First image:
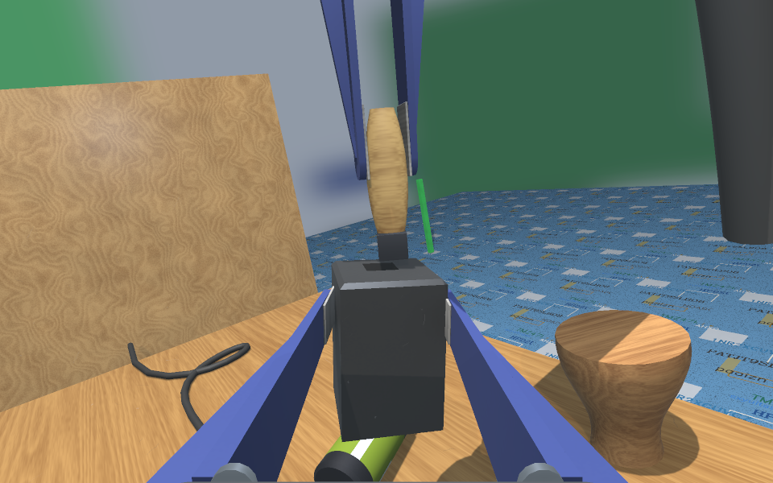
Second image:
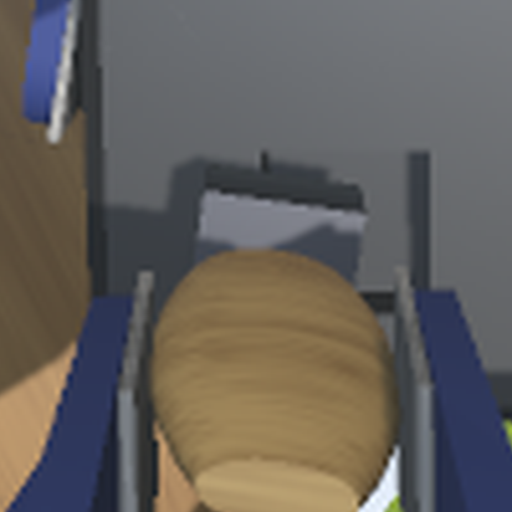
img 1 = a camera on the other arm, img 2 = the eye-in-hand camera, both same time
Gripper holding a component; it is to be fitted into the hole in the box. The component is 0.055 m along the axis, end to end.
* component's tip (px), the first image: (393, 256)
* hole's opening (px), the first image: (380, 266)
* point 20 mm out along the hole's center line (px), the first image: (380, 214)
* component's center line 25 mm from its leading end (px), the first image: (388, 191)
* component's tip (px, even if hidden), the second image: (272, 247)
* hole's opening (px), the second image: (346, 233)
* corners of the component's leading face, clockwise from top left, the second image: (210, 166), (356, 187), (334, 329), (189, 308)
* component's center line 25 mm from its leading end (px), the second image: (274, 342)
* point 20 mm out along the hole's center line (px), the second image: (329, 307)
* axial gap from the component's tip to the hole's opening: 4 mm
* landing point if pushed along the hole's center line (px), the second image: (276, 235)
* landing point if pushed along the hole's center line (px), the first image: (393, 266)
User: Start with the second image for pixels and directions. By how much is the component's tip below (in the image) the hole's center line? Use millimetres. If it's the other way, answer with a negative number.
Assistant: 0
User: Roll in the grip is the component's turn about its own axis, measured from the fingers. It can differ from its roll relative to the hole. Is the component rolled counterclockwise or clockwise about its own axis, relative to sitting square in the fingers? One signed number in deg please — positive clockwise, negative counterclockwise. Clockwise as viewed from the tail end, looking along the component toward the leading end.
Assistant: 10
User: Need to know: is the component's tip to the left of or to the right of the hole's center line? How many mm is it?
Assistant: 5 mm left
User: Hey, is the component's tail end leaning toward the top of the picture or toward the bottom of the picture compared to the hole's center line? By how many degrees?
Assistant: 1° up
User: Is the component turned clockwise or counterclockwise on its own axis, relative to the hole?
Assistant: clockwise
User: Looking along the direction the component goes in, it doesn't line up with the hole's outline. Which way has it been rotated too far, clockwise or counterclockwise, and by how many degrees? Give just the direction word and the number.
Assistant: clockwise 10
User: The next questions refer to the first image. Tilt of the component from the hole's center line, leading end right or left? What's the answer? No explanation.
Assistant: right
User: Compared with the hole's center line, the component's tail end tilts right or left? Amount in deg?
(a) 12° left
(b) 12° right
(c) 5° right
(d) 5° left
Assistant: d
